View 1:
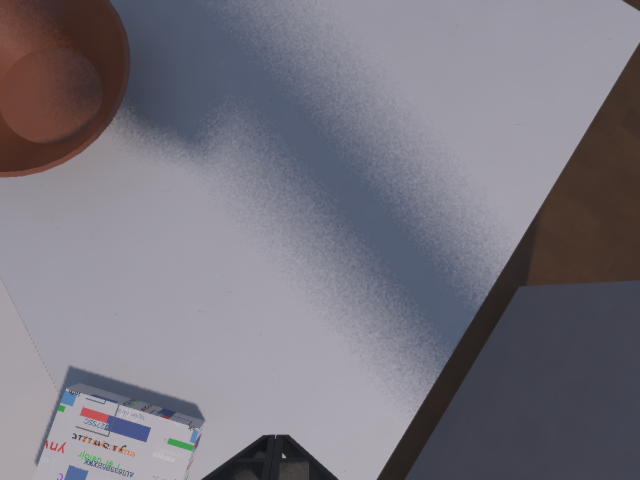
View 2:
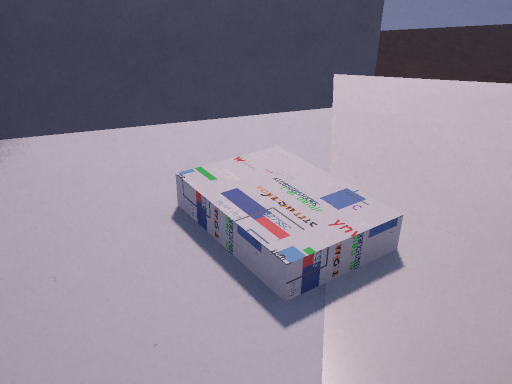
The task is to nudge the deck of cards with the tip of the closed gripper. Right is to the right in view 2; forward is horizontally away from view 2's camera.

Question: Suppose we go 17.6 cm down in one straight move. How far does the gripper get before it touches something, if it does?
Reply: All the way
